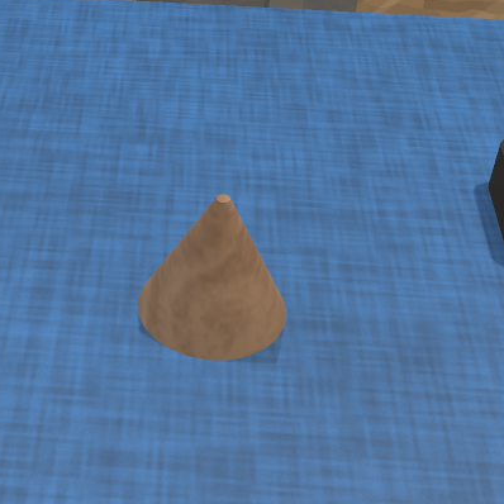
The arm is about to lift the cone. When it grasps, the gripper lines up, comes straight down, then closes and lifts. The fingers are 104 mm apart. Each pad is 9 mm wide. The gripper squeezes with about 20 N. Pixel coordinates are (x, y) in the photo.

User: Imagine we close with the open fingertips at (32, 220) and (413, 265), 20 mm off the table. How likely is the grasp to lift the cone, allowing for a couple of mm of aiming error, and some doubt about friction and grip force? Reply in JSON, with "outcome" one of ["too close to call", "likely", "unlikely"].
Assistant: {"outcome": "too close to call"}
